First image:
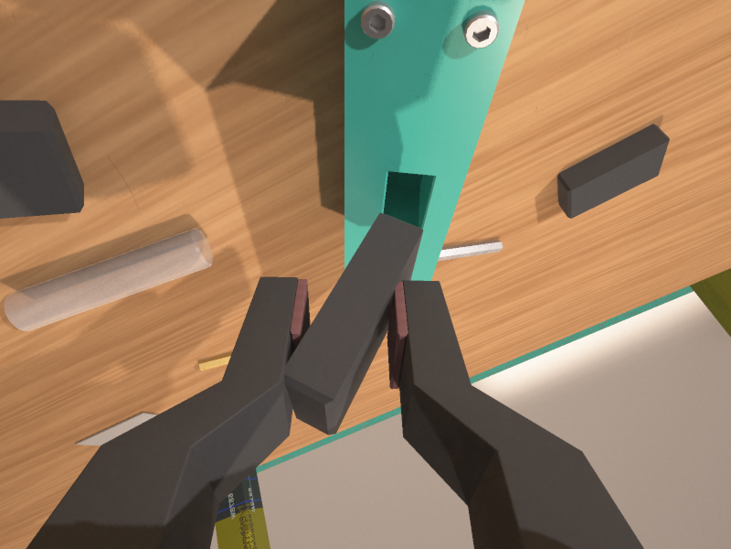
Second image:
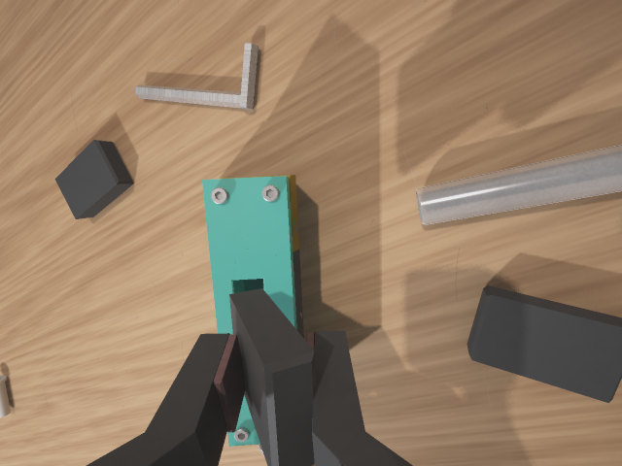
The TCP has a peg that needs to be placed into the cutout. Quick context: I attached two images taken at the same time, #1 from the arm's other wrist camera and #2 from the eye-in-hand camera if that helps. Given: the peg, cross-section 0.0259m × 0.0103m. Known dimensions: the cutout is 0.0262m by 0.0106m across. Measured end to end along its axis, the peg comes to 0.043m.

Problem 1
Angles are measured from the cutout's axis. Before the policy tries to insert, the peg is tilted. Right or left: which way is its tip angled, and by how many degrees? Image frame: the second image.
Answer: Left, 20 degrees

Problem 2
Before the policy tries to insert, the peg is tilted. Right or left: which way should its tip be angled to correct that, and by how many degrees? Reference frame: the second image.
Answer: Right, 20 degrees

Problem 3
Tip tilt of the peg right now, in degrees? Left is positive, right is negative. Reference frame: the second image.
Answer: +20°

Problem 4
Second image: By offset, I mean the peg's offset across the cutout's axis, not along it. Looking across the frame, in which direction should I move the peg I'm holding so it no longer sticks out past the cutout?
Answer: To the left.

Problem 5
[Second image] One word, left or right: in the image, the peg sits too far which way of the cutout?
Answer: right

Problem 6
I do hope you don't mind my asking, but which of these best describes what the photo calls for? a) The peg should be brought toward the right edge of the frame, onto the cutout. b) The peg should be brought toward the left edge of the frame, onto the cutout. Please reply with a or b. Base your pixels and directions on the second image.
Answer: b

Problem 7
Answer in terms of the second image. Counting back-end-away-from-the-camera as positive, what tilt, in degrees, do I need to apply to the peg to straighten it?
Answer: 7 degrees

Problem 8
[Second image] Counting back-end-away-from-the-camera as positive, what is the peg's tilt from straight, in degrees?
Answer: -7 degrees

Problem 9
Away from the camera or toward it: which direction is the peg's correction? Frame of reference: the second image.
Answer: Away from the camera.

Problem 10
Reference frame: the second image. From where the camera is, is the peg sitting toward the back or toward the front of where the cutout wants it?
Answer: front
